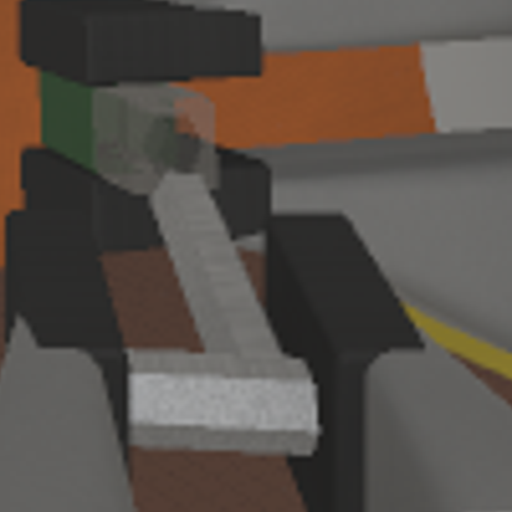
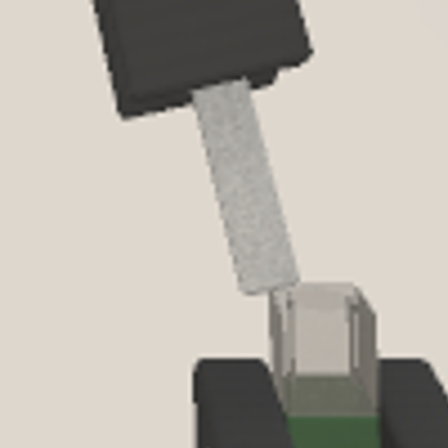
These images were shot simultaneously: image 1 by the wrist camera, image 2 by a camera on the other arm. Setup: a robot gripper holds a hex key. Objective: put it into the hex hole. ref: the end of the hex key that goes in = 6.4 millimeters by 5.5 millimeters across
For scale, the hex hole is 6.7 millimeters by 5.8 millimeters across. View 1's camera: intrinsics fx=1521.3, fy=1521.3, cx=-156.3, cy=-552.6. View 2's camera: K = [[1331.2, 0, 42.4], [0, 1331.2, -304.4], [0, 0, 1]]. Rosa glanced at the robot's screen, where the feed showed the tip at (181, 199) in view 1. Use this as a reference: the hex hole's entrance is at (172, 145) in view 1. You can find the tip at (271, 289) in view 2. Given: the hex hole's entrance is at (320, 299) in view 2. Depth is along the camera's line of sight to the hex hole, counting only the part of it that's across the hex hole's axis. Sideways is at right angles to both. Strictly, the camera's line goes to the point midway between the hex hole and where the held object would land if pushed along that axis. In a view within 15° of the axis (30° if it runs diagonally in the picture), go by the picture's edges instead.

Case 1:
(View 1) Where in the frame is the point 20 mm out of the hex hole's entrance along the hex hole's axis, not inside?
(276, 192)

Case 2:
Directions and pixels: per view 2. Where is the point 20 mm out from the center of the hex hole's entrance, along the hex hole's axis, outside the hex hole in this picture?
(316, 85)

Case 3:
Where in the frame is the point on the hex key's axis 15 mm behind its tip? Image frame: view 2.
(229, 128)

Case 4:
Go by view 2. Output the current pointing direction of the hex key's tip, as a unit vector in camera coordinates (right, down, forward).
[0.21, 0.91, -0.36]

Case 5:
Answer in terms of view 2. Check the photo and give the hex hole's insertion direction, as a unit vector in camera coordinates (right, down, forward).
[0.00, 1.00, -0.10]

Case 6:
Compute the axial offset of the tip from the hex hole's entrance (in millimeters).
1.0 mm

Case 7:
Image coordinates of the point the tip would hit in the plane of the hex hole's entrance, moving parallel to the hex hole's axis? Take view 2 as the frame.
(271, 300)

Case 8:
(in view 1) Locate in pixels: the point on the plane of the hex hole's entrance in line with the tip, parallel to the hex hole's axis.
(176, 197)

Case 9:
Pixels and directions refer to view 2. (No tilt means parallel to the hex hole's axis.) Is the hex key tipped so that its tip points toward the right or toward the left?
Its tip points toward the right.

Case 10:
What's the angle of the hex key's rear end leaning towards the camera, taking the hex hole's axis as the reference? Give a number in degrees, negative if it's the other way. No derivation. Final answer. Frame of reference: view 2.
-14

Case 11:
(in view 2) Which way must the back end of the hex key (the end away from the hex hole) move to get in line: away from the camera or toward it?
Toward it

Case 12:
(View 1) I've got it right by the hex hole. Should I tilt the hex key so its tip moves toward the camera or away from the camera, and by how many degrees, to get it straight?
Tip toward the camera, 9°

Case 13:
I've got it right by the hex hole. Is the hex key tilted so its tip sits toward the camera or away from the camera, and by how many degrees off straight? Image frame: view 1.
Tip away from the camera, 9°
